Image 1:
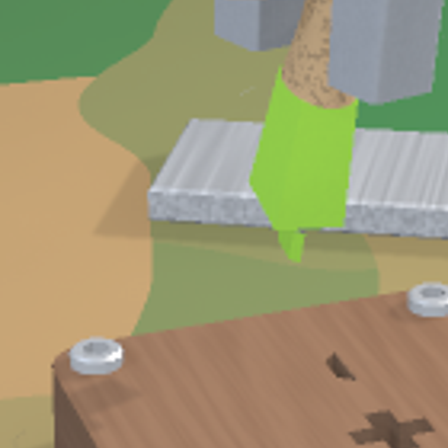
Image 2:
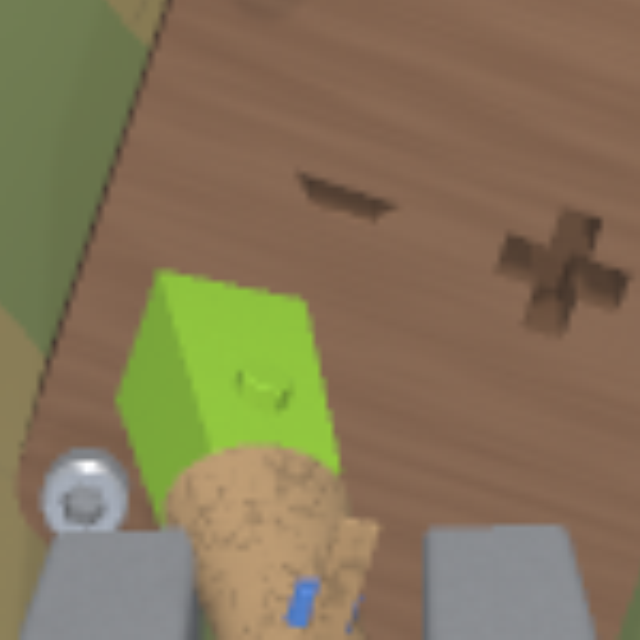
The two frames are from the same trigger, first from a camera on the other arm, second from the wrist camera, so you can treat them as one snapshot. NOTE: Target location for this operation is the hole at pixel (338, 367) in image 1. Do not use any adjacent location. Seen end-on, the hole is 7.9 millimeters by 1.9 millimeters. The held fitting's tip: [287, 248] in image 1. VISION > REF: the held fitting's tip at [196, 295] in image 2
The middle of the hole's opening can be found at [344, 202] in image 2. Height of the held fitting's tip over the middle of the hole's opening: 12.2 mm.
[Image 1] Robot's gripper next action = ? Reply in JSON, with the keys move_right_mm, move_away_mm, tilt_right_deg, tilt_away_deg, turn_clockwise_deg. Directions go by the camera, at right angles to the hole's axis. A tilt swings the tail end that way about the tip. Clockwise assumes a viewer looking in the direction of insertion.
{"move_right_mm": 6.2, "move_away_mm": -7.7, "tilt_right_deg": -9, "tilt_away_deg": 11, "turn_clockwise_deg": 0}
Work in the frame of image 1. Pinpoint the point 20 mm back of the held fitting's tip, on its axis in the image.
[313, 111]
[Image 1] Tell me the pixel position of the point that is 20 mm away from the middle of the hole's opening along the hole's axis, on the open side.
[338, 214]
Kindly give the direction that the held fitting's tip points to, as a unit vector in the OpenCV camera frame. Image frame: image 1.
[-0.16, 0.88, 0.44]
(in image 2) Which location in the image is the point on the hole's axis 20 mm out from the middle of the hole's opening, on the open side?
[335, 363]
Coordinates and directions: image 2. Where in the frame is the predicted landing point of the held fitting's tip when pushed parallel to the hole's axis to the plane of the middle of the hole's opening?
[211, 201]
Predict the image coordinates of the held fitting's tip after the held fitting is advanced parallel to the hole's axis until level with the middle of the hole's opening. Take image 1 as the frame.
[287, 338]
